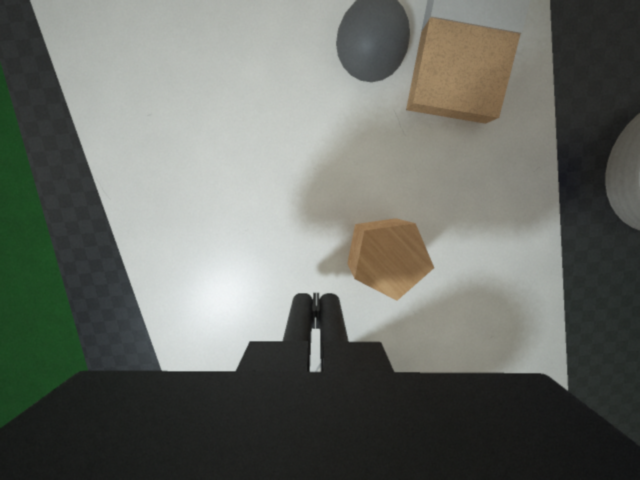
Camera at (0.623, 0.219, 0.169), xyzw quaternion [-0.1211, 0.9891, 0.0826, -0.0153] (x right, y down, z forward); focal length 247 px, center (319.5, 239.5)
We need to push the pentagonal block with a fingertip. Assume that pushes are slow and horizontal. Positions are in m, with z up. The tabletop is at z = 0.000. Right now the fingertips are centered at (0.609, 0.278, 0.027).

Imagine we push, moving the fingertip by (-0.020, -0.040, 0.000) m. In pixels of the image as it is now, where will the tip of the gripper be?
(365, 244)

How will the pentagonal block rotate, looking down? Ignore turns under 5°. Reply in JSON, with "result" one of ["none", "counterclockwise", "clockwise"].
{"result": "clockwise"}

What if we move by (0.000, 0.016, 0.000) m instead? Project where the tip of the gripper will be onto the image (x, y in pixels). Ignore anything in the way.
(309, 324)

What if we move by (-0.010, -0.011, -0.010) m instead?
(334, 281)

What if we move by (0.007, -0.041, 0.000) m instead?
(322, 232)

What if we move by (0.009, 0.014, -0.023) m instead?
(298, 302)
